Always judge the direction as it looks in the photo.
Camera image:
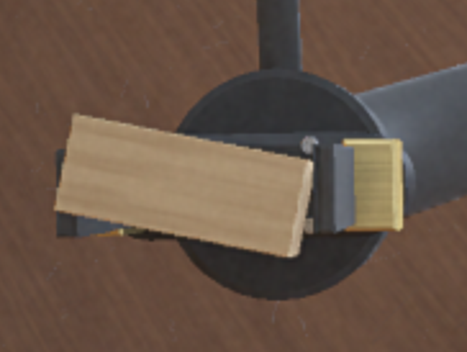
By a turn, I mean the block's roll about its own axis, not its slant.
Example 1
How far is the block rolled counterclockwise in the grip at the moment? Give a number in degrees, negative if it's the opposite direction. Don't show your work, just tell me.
-12

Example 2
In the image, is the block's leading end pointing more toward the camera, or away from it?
toward
